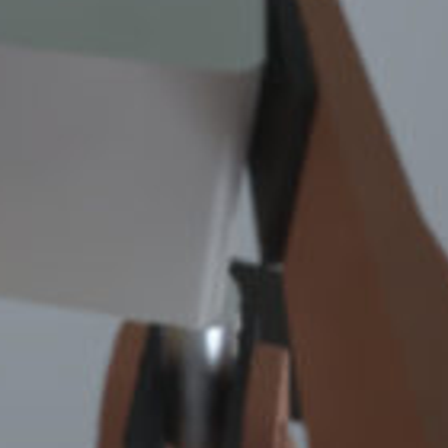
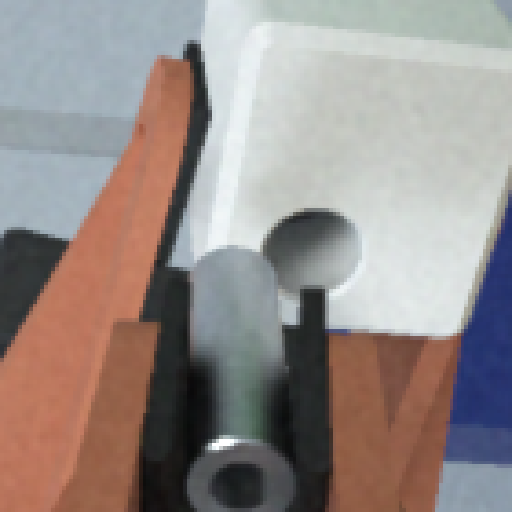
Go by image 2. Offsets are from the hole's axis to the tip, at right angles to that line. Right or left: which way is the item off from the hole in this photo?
It's off to the left.
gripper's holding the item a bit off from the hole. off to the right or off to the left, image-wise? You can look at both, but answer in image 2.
to the left
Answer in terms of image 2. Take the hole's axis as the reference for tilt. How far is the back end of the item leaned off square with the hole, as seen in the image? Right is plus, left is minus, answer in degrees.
-3.1°
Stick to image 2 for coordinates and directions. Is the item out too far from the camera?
No
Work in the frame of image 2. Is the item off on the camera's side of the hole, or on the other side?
the camera's side
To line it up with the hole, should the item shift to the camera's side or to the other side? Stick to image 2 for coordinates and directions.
the other side
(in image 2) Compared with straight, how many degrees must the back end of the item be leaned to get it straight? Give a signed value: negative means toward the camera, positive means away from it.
+4.0°
